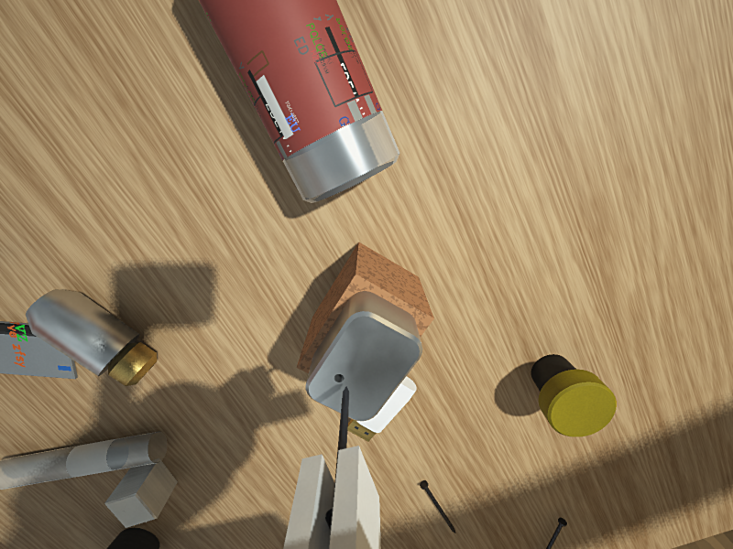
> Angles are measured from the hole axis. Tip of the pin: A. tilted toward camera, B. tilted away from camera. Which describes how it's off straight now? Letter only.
B
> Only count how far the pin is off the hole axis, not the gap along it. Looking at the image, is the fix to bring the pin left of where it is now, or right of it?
The fix is to bring it left.
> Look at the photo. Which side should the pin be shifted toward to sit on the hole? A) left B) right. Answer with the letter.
A
